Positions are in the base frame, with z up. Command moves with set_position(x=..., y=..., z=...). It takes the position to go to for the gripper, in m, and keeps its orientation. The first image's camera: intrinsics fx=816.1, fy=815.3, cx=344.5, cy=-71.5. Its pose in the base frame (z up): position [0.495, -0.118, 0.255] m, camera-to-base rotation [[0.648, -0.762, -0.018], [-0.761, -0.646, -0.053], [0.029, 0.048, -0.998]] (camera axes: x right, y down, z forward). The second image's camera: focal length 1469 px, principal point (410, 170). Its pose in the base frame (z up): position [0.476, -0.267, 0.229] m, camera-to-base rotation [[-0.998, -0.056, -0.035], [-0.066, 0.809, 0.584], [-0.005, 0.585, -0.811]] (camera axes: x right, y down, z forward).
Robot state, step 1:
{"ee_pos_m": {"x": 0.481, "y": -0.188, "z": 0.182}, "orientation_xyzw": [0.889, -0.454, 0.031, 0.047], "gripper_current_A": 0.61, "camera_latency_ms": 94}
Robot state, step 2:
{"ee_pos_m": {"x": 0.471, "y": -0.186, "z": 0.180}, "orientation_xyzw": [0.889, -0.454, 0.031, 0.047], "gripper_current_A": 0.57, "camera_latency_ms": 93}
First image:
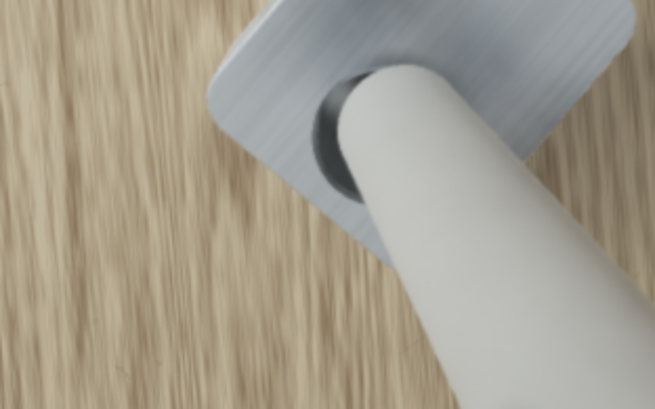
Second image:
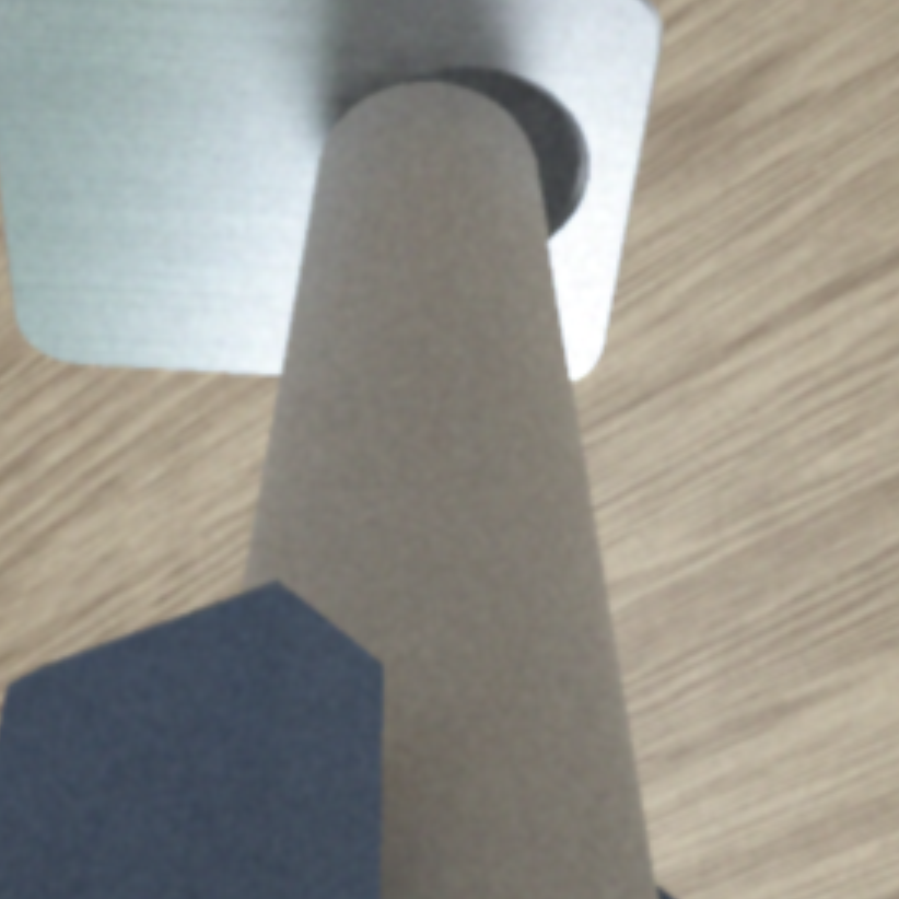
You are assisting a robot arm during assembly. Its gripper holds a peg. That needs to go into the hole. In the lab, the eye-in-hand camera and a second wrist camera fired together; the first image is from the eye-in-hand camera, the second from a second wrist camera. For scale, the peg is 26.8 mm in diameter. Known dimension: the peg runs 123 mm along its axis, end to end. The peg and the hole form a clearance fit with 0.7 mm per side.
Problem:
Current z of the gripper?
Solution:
0.180 m
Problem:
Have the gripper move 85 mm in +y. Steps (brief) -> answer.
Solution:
Now at {"x": 0.471, "y": -0.186, "z": 0.180}
Move by {"x": 0.000, "y": 0.085, "z": 0.000}
x: 0.471 + 0.000 = 0.471
y: -0.186 + 0.085 = -0.101
z: 0.180 + 0.000 = 0.180
=> set_position(x=0.471, y=-0.101, z=0.180)
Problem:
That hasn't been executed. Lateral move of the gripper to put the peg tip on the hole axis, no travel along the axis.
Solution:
set_position(x=0.466, y=-0.186, z=0.180)
